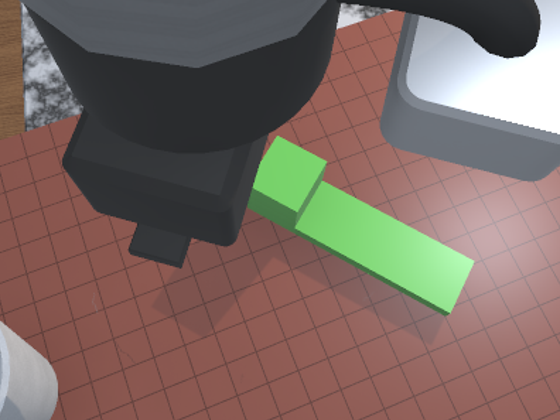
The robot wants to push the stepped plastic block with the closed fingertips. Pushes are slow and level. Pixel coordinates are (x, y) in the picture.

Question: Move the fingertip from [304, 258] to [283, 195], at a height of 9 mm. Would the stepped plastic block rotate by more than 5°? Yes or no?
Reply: Yes
